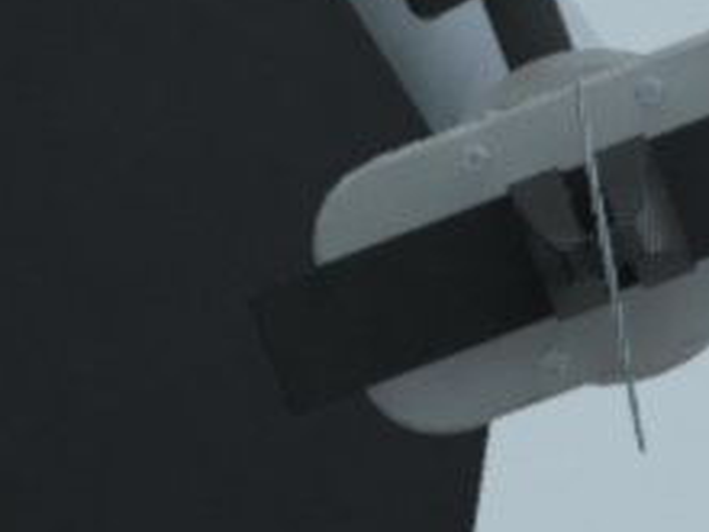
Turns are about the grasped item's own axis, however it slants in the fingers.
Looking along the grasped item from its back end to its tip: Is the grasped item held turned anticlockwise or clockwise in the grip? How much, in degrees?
11° anticlockwise
